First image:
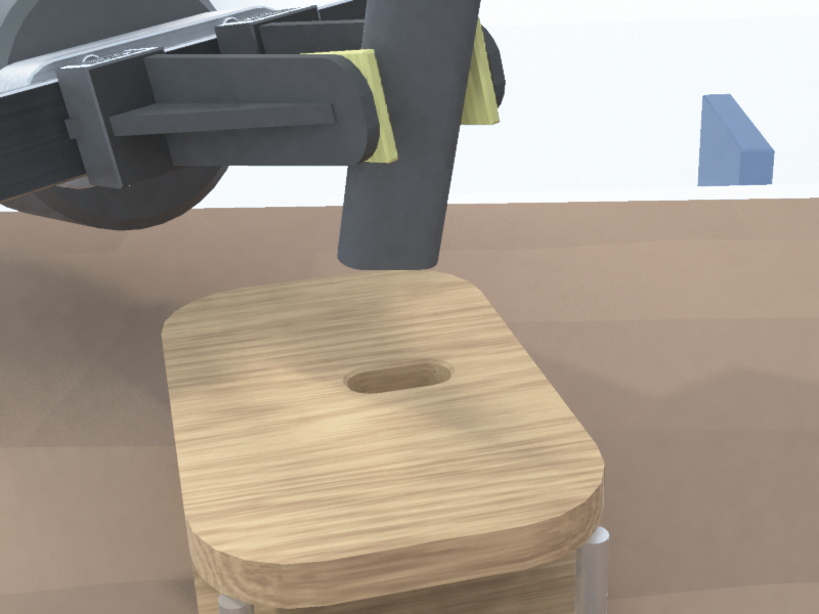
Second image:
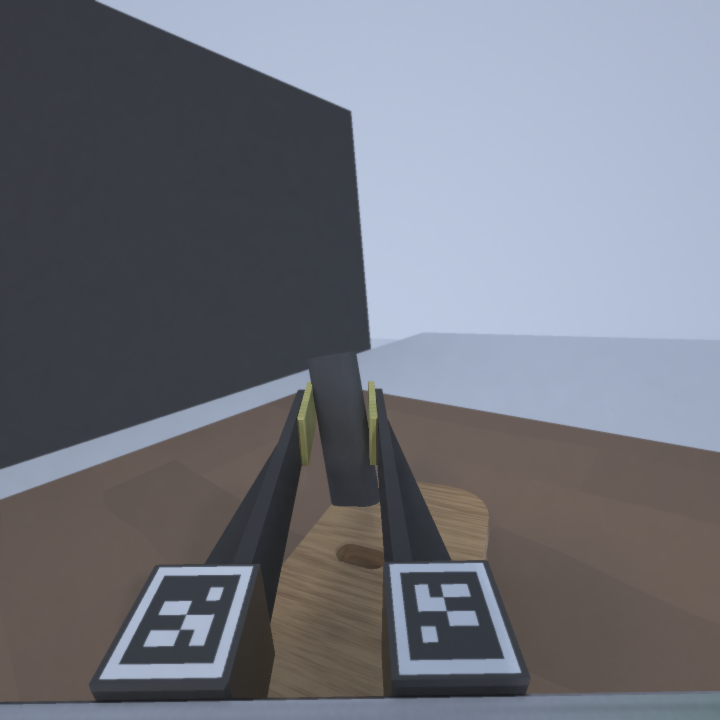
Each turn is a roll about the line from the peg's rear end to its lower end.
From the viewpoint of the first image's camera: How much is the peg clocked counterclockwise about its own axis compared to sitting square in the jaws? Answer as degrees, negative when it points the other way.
-24
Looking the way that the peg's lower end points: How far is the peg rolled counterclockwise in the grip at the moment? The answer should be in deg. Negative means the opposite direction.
-24
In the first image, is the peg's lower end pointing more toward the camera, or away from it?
away
